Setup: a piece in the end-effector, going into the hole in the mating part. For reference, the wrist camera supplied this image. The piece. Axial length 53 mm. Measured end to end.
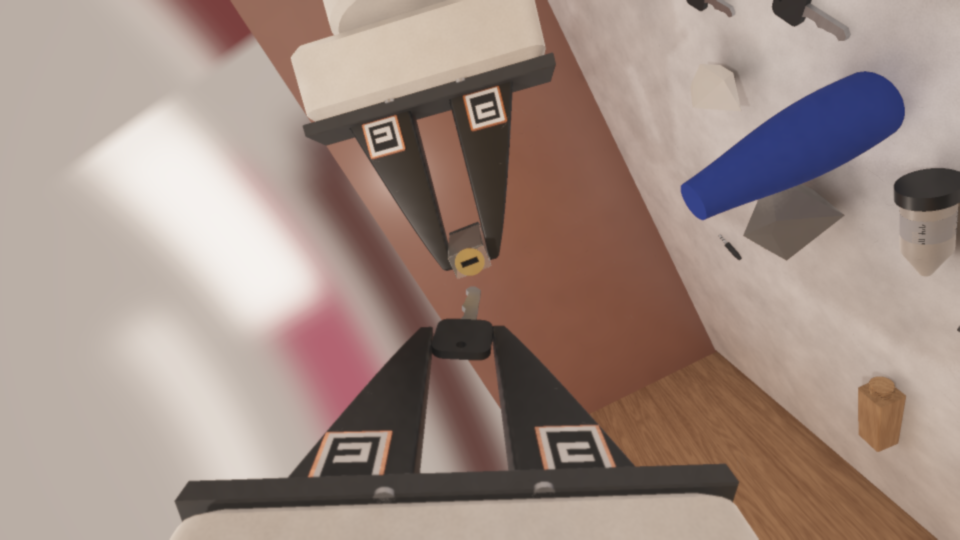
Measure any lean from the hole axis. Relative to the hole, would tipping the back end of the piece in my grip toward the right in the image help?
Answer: Yes

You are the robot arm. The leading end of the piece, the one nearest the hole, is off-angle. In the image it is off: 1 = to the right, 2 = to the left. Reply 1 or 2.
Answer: 1

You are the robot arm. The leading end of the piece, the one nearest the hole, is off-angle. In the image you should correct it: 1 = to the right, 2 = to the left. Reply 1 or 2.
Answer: 2

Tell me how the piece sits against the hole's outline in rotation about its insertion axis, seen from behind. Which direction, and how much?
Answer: Clockwise, 21.6 degrees

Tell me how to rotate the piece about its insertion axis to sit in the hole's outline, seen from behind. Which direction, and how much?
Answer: Counterclockwise, 21.6 degrees

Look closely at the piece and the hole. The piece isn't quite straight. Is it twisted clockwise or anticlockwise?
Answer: clockwise

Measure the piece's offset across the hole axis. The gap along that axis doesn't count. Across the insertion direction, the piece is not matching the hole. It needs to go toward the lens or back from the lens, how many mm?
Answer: Toward the lens, 14.0 mm.

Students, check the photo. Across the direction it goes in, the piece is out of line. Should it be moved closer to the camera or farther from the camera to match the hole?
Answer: Closer

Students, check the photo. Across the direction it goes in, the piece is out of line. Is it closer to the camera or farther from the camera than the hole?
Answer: Farther
